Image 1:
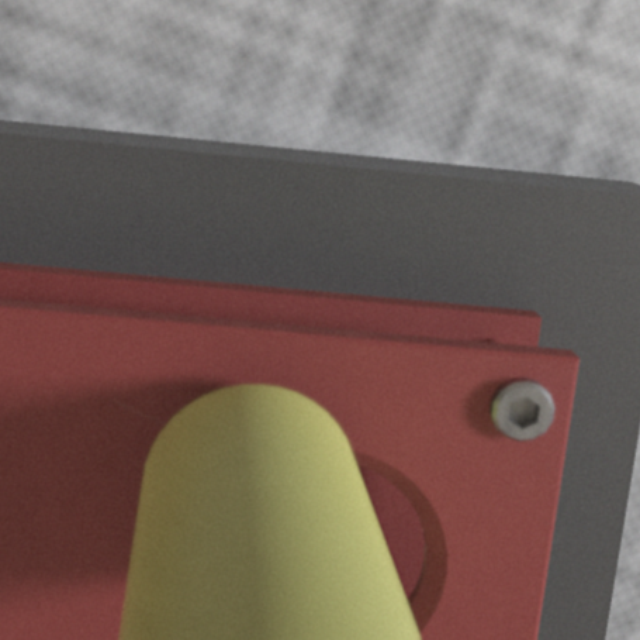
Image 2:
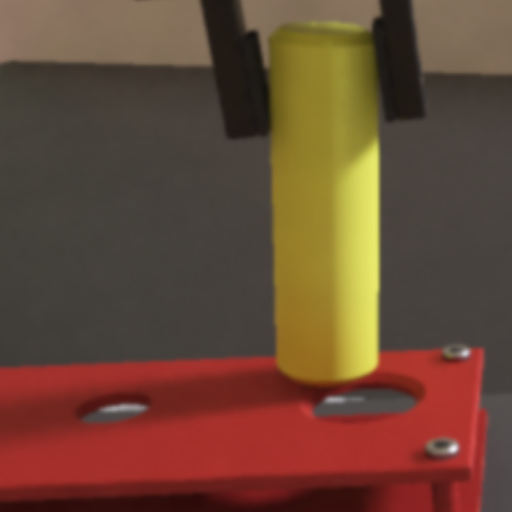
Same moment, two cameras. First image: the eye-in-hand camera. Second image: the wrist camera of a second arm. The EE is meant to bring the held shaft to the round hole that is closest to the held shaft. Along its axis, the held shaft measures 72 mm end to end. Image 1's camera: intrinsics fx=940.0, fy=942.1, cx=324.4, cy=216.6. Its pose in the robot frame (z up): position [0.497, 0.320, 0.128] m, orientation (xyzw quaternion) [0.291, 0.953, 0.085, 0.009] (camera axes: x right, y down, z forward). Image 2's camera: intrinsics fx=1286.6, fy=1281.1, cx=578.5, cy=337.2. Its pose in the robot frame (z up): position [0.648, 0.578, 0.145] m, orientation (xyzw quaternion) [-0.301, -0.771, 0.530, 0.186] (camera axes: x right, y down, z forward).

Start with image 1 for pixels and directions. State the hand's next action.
Swing the held shaft's rear end 5° to the left, pivoting on its tip. Move the held shaft 7.8 mm to the right and 10.6 mm away from the viewer. Then guide it straight in.
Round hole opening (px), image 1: [324, 565]
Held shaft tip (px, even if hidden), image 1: [249, 477]
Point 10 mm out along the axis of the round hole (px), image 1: [328, 622]
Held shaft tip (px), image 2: [327, 370]
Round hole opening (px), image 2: [363, 396]
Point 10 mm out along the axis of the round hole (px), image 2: [358, 351]
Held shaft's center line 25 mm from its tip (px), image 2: [326, 258]
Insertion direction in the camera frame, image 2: [0.03, 0.93, 0.37]
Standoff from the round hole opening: 2.0 mm
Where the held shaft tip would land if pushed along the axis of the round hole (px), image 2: [328, 379]
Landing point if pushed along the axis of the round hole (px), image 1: [250, 468]
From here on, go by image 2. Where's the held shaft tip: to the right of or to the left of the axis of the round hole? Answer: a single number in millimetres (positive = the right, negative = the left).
-6.7
